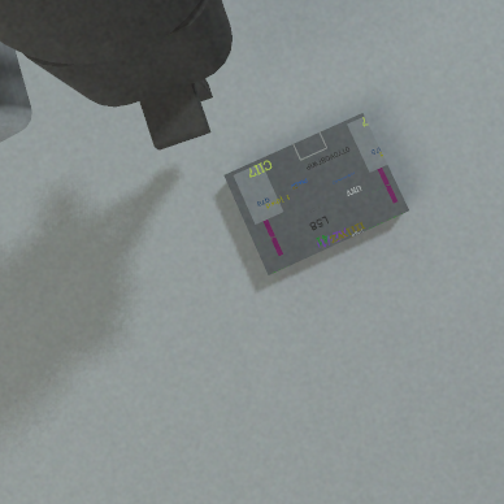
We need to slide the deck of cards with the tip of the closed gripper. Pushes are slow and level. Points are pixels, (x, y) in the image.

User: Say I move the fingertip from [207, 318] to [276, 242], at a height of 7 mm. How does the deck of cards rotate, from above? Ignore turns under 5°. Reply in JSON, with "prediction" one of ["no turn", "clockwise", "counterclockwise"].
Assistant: {"prediction": "no turn"}
